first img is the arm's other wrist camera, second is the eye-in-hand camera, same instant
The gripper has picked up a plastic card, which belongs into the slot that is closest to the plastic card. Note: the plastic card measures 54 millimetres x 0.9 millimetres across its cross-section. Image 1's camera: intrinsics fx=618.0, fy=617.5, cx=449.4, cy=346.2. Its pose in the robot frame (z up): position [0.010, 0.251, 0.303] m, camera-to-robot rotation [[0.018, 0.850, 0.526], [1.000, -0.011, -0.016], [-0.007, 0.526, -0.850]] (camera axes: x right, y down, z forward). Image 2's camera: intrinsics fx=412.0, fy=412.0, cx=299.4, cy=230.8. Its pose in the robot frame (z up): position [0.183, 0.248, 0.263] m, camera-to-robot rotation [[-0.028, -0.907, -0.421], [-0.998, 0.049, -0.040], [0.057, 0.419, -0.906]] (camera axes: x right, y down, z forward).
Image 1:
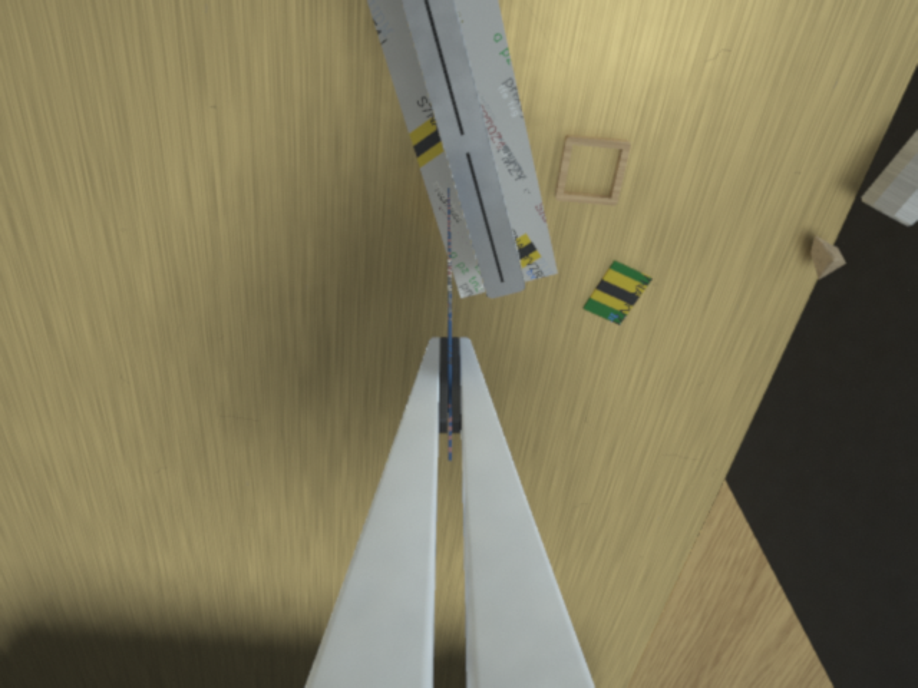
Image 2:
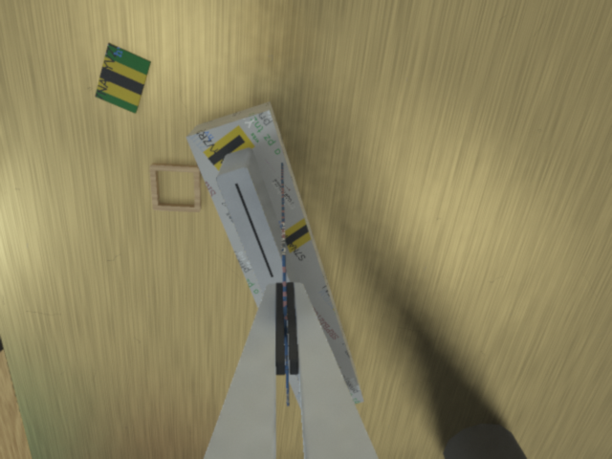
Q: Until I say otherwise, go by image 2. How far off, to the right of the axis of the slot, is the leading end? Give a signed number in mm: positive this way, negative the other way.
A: 13.7

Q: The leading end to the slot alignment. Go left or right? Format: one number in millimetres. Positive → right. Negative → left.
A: -13.7

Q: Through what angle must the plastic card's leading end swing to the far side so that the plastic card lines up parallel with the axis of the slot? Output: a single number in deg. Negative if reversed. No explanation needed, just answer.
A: 1

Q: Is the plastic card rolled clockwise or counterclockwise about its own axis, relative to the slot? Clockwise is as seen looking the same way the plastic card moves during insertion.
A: clockwise

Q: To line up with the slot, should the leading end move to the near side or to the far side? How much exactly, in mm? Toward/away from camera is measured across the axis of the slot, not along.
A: far side, 12.3 mm

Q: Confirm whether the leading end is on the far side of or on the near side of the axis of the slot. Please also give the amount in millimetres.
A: near side, 12.3 mm

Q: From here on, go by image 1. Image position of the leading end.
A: [448, 257]

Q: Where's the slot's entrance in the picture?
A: [486, 221]

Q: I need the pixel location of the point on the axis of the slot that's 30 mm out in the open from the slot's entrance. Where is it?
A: [489, 251]

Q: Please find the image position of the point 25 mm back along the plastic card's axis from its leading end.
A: [448, 285]

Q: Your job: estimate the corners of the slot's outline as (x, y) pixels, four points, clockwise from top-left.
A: [466, 155], [469, 154], [503, 280], [500, 280]

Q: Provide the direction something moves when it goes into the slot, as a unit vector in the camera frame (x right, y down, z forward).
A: [0.01, -0.53, 0.85]

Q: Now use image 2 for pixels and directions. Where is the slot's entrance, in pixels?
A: [255, 232]

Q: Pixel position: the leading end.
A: [283, 217]

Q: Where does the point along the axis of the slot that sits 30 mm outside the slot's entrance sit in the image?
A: [252, 262]

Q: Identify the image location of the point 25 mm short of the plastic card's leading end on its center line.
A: [284, 241]

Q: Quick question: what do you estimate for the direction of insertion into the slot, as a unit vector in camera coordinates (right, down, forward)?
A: [-0.06, -0.42, 0.91]

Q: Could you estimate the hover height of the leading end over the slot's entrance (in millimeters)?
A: 8.5 mm

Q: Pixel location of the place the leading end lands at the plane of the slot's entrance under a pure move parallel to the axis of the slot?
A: [283, 211]

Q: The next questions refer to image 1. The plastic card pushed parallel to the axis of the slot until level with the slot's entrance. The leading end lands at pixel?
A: [448, 248]
